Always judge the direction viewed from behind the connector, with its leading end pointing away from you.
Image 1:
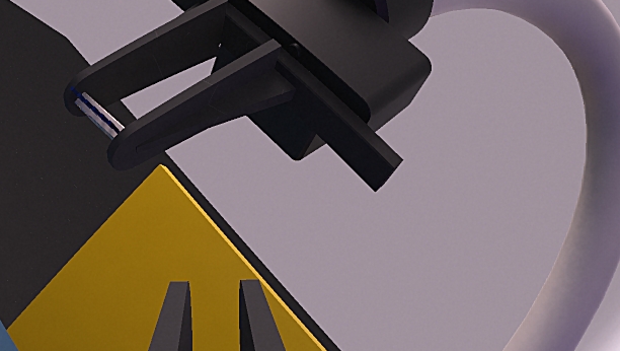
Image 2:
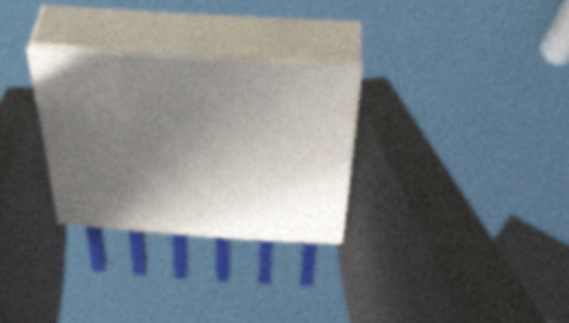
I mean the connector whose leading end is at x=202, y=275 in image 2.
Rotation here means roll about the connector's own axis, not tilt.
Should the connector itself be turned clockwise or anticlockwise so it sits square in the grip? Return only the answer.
anticlockwise
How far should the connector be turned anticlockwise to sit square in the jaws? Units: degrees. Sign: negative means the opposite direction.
+7
